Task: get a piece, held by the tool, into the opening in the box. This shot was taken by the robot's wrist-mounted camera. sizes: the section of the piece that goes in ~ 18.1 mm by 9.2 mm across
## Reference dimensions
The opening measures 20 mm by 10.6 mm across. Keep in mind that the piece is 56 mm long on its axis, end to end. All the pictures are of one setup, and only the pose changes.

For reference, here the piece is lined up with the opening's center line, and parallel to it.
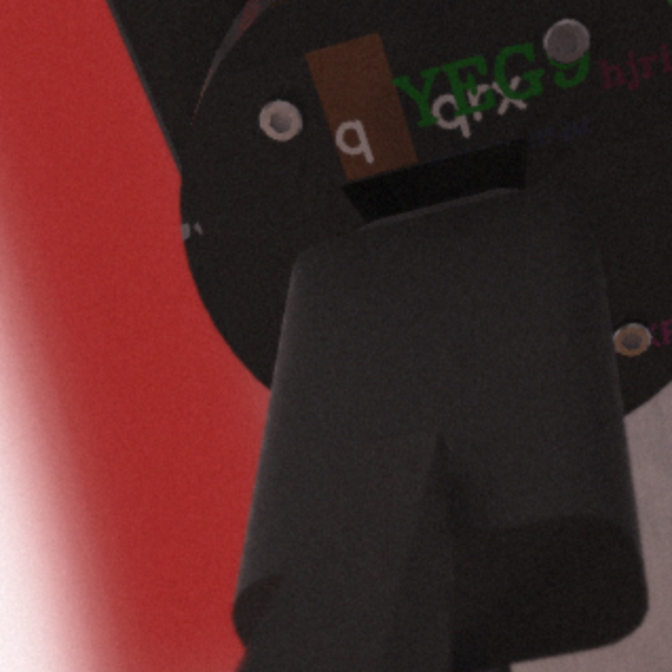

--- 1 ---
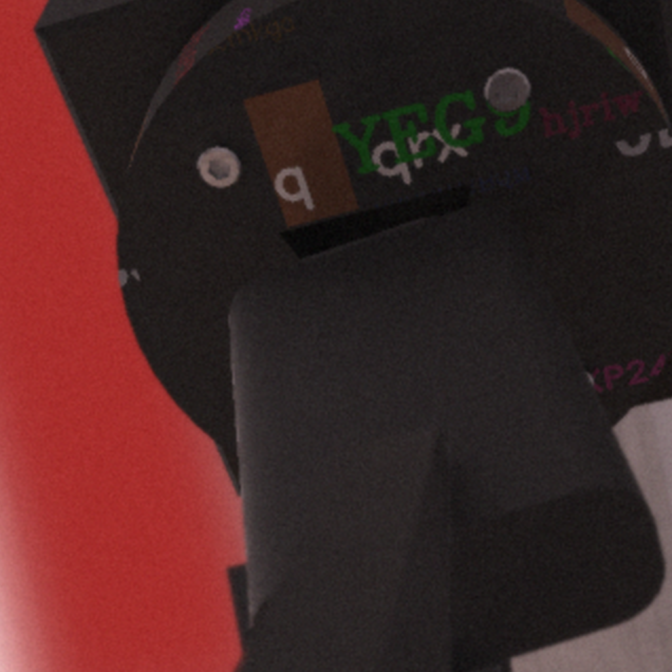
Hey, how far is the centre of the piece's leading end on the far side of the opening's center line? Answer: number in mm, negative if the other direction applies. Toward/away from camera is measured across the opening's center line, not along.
+1
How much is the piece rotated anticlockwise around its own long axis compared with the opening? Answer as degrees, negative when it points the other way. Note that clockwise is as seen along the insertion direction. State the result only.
+1.2
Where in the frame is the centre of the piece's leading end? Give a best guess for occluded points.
(371, 265)

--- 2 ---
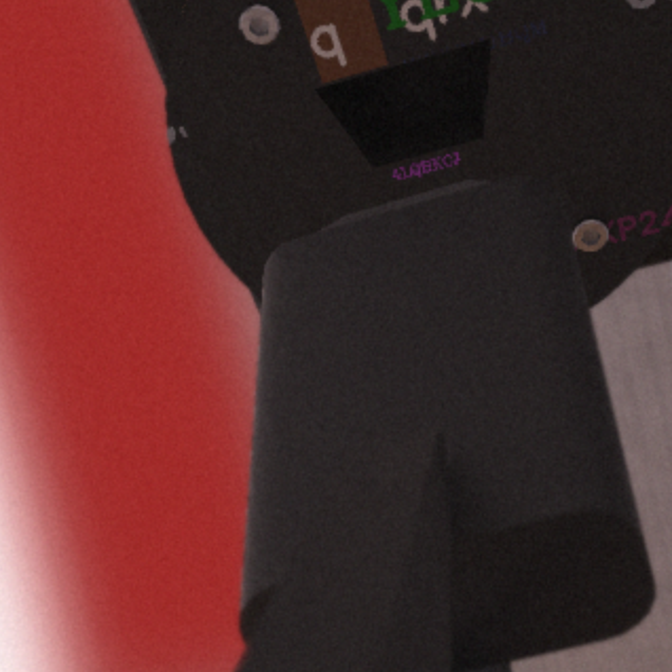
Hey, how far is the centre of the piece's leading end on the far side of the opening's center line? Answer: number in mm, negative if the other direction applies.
+2
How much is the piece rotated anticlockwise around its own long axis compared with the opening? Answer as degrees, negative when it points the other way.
0.0
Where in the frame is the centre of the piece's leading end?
(415, 225)

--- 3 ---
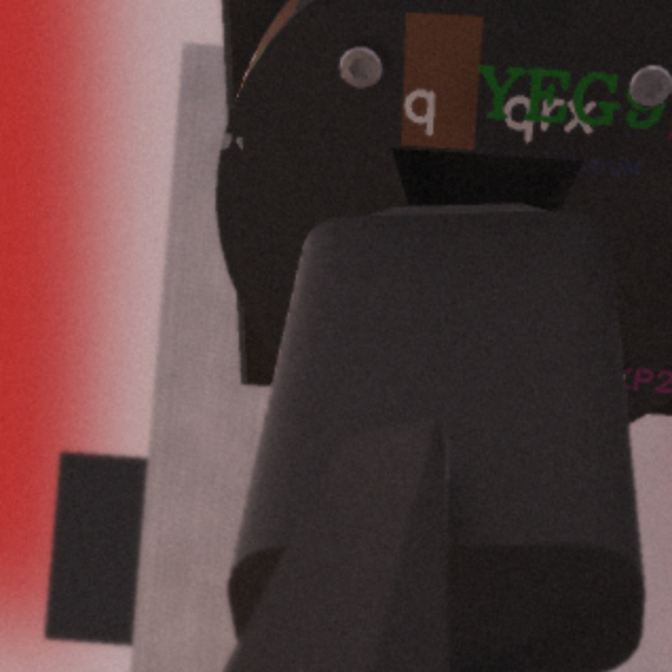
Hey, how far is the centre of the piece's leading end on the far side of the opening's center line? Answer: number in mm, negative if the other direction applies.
-1
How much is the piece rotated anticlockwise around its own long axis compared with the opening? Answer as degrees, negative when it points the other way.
+5.4
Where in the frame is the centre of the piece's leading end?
(458, 234)
